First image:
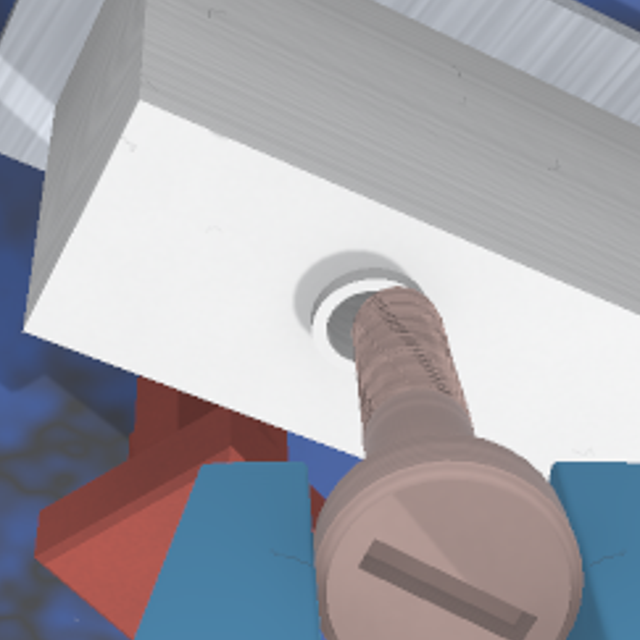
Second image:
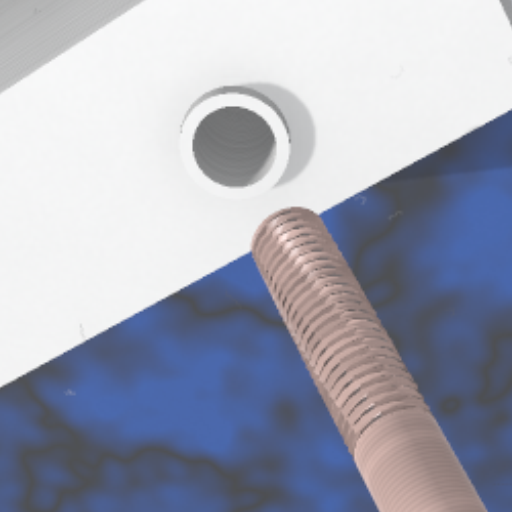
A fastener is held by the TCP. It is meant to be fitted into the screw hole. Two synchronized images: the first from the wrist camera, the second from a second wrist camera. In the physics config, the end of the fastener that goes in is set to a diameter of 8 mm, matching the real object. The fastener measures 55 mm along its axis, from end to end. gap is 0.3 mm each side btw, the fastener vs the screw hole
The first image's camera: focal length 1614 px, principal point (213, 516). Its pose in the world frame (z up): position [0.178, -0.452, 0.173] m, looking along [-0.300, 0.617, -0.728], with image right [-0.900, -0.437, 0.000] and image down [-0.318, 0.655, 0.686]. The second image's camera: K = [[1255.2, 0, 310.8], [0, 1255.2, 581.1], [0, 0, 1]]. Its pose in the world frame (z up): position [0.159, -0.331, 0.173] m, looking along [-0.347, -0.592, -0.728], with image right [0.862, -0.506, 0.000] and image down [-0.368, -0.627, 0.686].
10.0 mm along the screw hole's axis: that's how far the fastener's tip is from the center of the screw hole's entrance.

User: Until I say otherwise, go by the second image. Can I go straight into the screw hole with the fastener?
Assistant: No. Swing the fastener's rear end 20.0° left and 7.7° to the near side, pivoting on its tip. Shift the fastener 5.9 mm left and 4.4 mm to the near side. Then slide it straight in.
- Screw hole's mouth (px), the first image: (371, 327)
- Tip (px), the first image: (397, 329)
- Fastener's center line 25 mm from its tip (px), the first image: (414, 420)
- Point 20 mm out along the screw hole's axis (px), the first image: (388, 467)
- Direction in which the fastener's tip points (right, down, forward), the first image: [0.05, -0.38, 0.92]
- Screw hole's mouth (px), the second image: (234, 147)
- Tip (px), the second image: (287, 239)
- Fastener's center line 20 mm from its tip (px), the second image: (357, 371)
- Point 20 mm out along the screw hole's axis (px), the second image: (224, 243)
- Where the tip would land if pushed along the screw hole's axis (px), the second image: (288, 192)
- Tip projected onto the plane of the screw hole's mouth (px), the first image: (388, 264)
